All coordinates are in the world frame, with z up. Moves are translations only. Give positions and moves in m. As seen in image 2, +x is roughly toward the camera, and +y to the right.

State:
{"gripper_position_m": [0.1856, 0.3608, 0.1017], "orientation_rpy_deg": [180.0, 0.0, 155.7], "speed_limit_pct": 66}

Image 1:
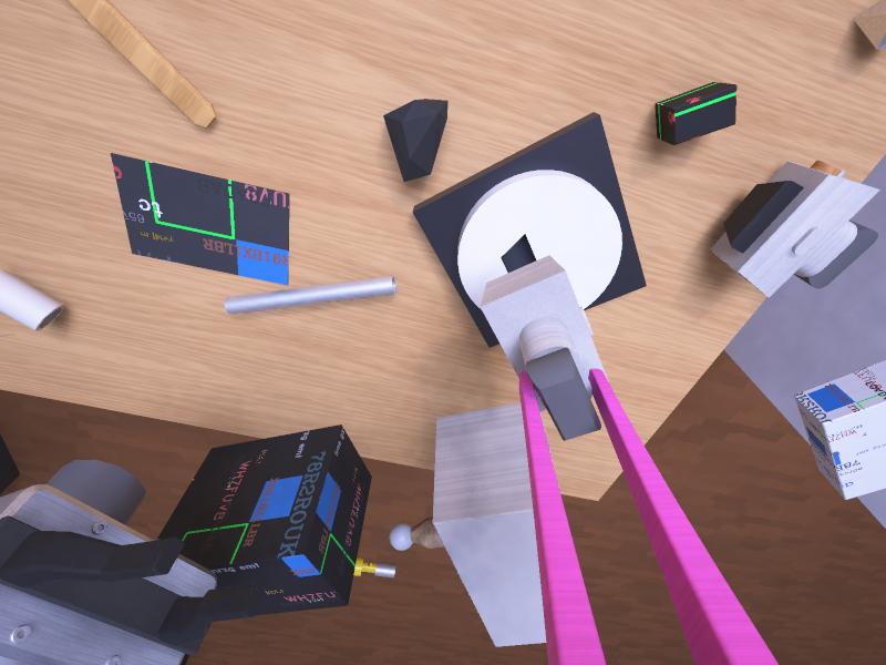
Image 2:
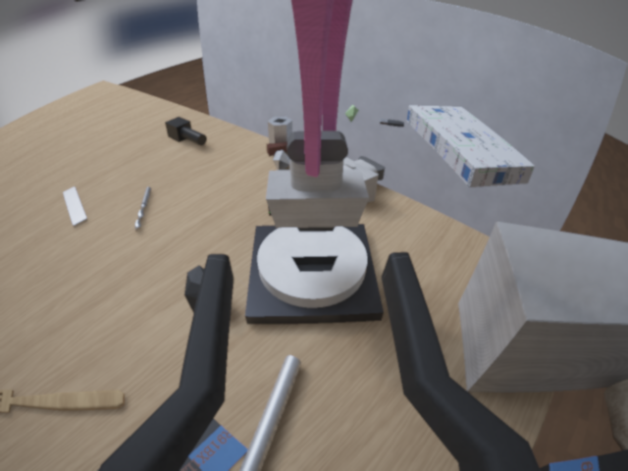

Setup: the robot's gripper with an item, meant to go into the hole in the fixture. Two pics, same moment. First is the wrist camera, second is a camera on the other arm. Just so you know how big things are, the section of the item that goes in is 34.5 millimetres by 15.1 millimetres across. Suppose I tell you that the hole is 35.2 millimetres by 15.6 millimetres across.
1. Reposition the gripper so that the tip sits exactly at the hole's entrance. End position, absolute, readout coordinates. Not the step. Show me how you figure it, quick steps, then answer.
Now at [0.1856, 0.3608, 0.1017]
Move by [0.0001, 0.0001, -0.0367]
x: 0.1856 + 0.0001 = 0.1857
y: 0.3608 + 0.0001 = 0.3609
z: 0.1017 - 0.0367 = 0.0650
So: [0.1857, 0.3609, 0.0650]
